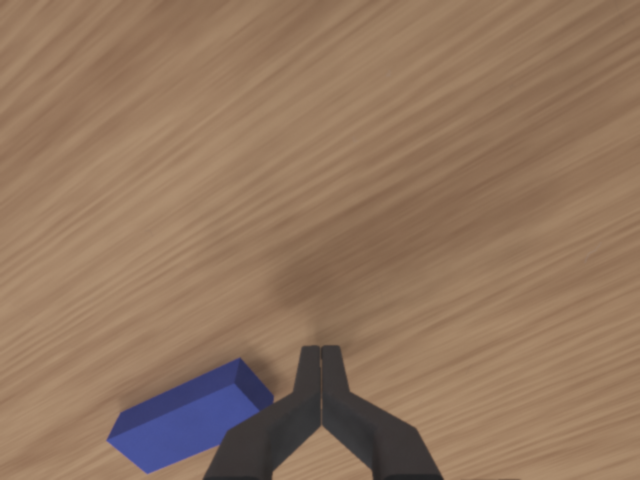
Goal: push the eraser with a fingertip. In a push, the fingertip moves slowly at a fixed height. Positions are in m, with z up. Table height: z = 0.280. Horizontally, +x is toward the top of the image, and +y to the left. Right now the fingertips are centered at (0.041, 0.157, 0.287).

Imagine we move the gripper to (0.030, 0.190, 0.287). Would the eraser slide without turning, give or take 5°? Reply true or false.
false
